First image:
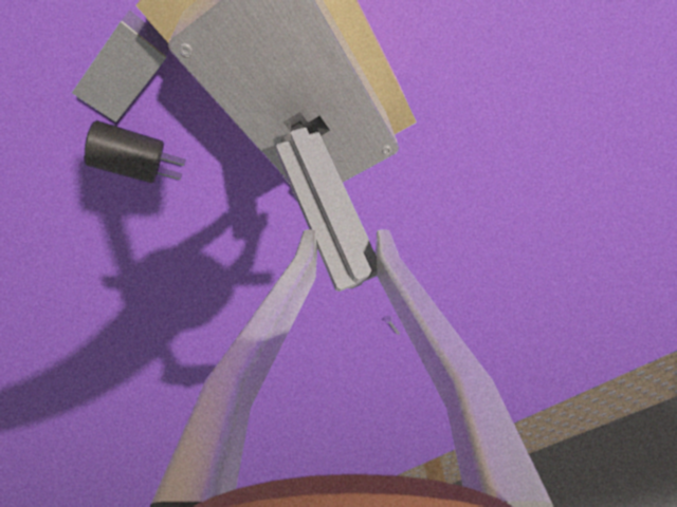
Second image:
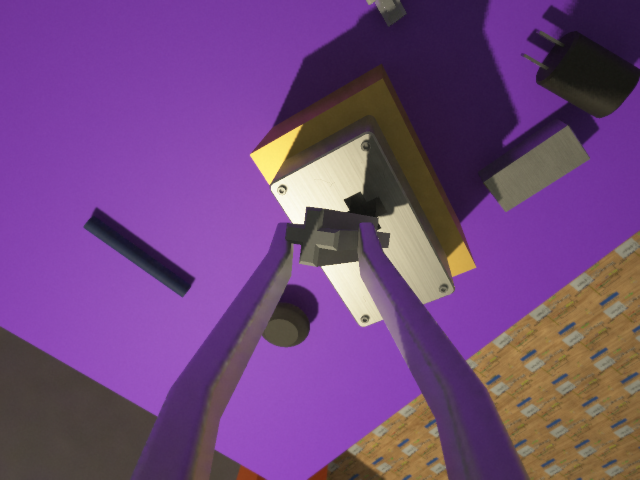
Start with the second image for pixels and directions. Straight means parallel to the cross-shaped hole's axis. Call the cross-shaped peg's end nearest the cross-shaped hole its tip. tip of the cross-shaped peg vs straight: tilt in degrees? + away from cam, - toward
+26.9°
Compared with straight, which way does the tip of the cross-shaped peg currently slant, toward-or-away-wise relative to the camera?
Away from the camera
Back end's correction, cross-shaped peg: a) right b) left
a
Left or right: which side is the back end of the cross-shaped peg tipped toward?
Left
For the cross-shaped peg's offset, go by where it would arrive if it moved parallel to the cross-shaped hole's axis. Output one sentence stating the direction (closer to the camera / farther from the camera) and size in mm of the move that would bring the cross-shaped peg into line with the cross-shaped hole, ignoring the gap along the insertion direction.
Move it 5 mm closer to the camera.
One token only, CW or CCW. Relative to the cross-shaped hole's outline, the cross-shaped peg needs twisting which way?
CCW
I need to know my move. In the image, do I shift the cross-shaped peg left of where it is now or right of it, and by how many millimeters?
Left of it, 4 mm
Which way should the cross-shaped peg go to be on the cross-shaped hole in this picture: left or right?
left
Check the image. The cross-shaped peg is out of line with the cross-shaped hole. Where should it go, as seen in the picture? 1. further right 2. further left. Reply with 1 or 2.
2
